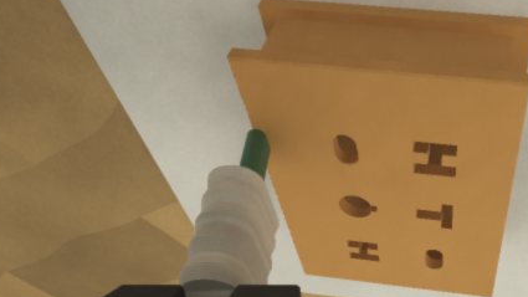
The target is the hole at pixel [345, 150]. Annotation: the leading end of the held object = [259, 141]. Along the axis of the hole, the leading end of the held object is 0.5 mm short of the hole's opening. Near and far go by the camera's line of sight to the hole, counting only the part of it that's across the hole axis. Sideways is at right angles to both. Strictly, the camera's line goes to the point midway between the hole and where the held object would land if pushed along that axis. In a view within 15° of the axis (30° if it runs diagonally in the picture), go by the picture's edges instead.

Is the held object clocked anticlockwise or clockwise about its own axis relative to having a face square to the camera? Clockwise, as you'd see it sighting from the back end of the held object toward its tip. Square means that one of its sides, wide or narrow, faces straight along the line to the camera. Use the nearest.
anticlockwise

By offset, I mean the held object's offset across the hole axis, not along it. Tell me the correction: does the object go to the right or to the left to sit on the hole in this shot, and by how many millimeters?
To the right, 15.3 millimeters

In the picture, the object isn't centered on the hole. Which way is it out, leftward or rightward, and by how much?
Leftward, 15.3 mm

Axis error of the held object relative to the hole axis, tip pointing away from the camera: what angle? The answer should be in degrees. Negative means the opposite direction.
6

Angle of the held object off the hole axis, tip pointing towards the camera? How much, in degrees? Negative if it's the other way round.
-6

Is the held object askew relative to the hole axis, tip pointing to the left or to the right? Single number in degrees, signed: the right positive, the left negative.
-9

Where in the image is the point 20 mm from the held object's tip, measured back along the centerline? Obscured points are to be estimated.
[241, 220]

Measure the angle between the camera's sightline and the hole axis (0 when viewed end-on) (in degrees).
47

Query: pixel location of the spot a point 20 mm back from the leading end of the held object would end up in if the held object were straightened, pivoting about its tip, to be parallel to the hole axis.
[221, 221]

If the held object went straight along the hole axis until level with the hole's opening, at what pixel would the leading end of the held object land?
[260, 139]

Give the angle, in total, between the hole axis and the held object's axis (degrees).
11
